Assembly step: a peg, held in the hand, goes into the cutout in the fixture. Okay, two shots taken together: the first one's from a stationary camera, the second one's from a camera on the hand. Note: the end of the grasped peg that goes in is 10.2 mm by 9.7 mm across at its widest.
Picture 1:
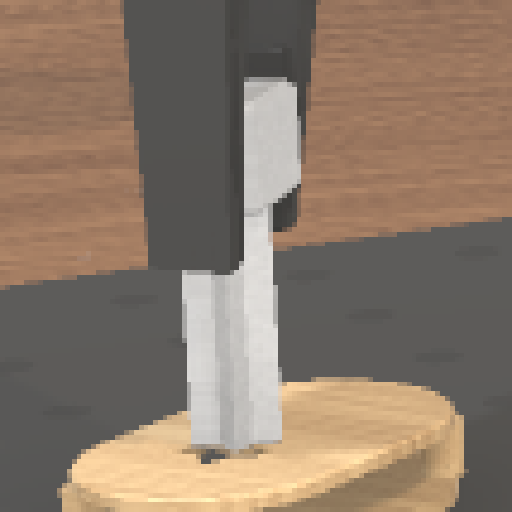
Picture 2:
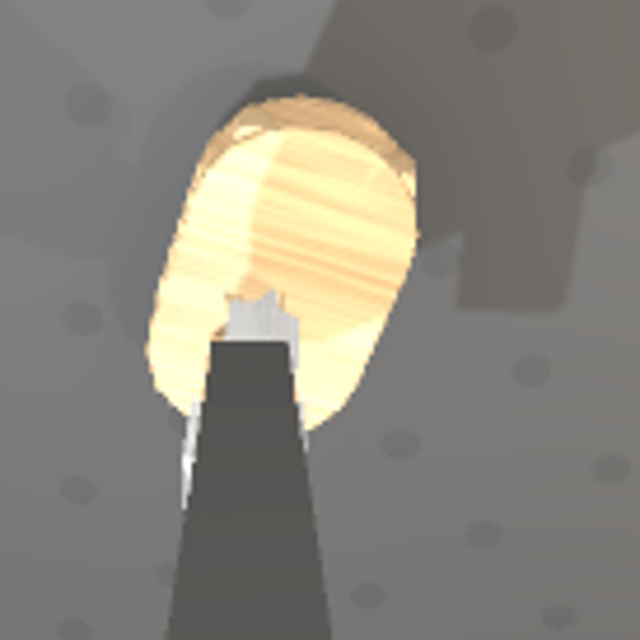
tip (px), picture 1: [237, 441]
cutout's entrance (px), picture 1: [224, 447]
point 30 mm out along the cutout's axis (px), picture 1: [211, 185]
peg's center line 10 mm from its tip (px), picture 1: [232, 355]
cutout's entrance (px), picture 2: [255, 326]
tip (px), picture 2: [262, 317]
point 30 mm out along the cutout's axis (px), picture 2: [242, 461]
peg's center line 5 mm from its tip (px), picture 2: [260, 337]
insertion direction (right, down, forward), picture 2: [0.04, -0.60, 0.80]
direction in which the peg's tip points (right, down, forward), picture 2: [0.04, -0.61, 0.79]
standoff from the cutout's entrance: 0.2 mm
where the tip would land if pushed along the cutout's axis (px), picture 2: [262, 316]
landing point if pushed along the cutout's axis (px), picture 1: [237, 443]

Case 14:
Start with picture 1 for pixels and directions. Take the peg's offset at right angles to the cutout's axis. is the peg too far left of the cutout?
no

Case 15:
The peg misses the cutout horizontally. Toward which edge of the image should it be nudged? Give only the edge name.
left

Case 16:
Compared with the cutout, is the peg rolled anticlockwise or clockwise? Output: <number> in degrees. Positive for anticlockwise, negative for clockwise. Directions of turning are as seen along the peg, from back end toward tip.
18

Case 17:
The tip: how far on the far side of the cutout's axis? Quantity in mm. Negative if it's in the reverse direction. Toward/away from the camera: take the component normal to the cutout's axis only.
1.2

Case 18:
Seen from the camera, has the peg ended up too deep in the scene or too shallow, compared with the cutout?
Too deep

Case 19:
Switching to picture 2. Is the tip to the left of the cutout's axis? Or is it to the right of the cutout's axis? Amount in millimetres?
0.9 mm right
